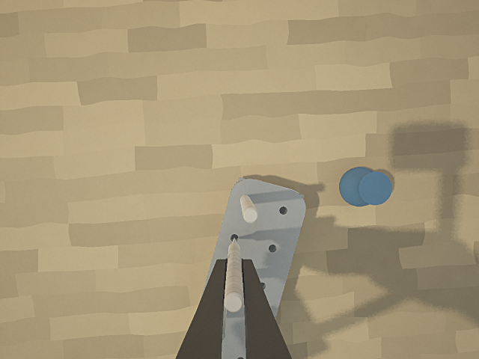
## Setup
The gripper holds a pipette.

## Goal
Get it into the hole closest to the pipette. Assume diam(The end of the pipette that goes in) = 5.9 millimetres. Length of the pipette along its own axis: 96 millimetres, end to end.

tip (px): [234, 238]
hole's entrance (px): [234, 238]
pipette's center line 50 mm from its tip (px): [234, 261]
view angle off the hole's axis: 16°
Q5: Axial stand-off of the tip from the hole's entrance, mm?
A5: Hard to tell from this far: about 0 to 10 mm. A closer look would help.
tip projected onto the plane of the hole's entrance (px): [234, 238]
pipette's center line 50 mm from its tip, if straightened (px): [234, 261]
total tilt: 0°
